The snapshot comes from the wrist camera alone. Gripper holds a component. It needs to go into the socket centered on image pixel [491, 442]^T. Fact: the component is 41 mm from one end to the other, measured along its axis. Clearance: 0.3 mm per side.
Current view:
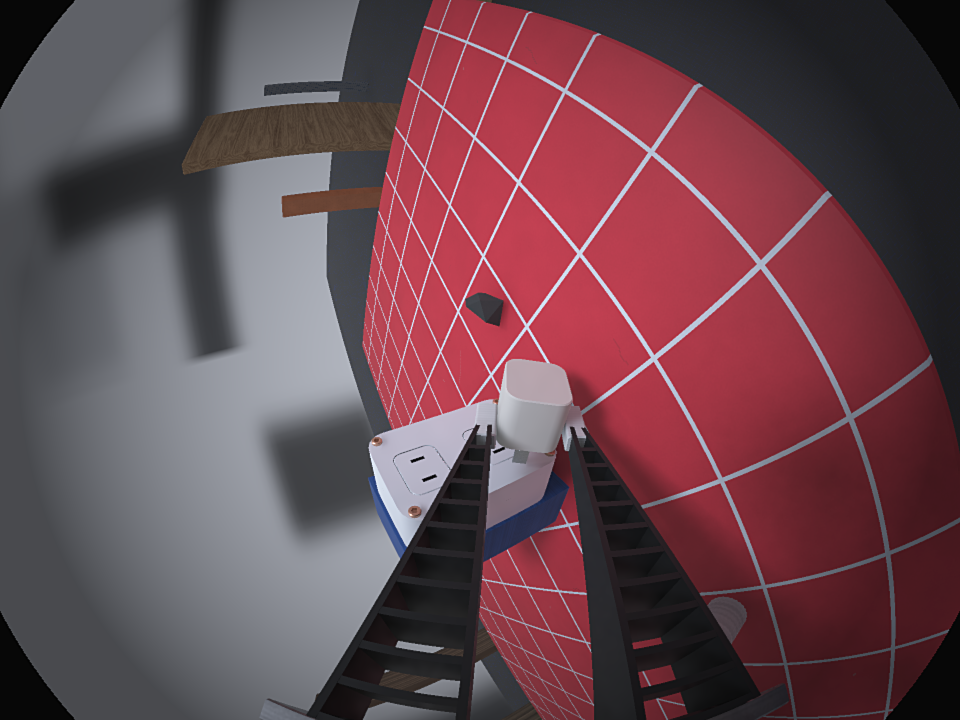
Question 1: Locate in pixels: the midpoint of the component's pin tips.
[518, 452]
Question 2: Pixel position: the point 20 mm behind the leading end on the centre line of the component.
[527, 420]
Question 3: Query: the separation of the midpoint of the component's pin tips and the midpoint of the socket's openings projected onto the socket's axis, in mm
3.8
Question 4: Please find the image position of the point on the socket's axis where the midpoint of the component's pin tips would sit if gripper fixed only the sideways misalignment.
[492, 436]
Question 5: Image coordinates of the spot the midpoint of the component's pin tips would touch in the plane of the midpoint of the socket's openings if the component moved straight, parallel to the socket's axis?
[517, 458]
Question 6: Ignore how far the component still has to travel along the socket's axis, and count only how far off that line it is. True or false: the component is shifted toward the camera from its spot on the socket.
True
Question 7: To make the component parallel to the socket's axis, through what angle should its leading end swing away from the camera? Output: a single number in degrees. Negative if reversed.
1
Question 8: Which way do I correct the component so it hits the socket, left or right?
left
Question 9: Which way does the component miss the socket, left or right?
right
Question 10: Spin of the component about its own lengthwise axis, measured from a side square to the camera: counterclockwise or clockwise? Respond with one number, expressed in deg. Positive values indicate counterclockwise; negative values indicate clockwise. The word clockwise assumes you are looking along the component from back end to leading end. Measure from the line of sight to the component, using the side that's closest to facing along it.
12
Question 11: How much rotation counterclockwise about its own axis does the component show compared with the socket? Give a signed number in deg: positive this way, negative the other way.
-36
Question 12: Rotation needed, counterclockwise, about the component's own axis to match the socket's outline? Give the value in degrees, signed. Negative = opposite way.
36
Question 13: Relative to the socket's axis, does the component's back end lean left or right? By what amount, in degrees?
3° right
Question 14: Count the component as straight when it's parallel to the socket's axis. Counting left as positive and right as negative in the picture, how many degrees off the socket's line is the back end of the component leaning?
-3°
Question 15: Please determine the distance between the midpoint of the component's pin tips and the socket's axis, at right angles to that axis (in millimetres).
15.8
